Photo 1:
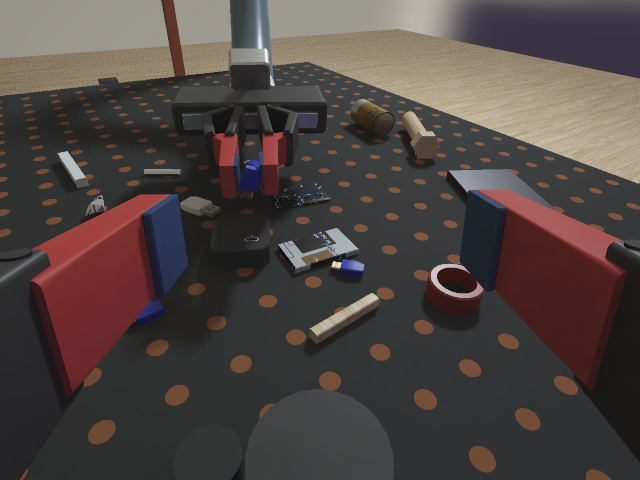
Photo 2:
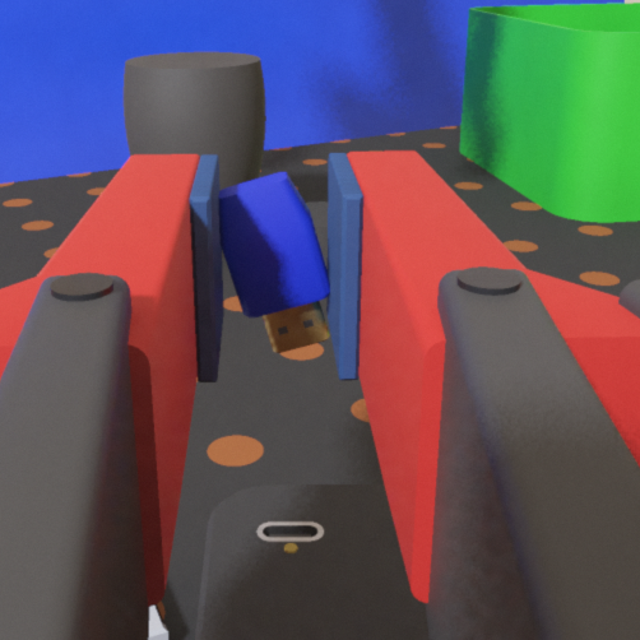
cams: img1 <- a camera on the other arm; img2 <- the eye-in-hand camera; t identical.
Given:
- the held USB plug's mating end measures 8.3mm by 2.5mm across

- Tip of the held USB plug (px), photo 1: (246, 197)
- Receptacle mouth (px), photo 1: (251, 239)
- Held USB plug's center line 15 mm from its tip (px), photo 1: (250, 179)
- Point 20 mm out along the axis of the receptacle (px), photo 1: (249, 217)
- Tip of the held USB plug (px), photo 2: (301, 344)
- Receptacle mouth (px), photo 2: (290, 531)
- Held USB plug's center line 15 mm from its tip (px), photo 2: (271, 247)
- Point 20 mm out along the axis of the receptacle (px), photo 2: (289, 421)
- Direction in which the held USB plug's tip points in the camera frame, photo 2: [0.29, 0.90, 0.33]
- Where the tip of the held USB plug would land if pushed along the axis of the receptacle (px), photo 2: (301, 545)
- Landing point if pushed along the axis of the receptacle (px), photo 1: (249, 236)
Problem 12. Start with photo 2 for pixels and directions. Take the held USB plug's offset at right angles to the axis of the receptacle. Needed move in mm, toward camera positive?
-3.4 mm
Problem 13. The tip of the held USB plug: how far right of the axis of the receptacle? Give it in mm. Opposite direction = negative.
1.7
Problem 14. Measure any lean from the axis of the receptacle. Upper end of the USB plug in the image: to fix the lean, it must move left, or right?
right
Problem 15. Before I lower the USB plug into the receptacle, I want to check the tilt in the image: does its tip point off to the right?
Yes
